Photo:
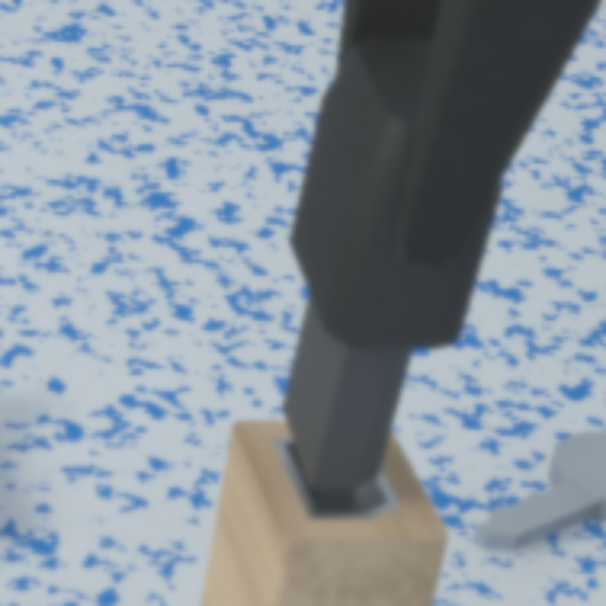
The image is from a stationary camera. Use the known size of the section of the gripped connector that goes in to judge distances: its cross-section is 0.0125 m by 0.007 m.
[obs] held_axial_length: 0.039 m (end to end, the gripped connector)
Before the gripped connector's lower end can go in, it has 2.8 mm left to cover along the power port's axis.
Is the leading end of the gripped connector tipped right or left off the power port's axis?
Left
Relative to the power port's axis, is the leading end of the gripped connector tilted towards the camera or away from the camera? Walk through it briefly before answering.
Leading end at (331, 450)
30 mm back along its center line: (402, 173)
If it were straight, that would be at (390, 154)
The difference has a component of 14.4 px towards the camera
At about 4.48 px/mm, that's 14.4 / 4.48 = 3.2 mm
Its rear end leans asin(3.2 / 30) = 6° that way, so its leading end points away from the camera
So: Away
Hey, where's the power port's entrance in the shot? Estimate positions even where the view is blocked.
(337, 478)
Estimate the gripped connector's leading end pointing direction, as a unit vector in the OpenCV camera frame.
[-0.12, 0.75, 0.65]
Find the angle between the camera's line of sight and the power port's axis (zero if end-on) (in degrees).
61
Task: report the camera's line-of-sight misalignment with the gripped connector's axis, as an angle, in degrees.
55
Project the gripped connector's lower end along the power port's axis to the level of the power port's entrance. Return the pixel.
(325, 476)
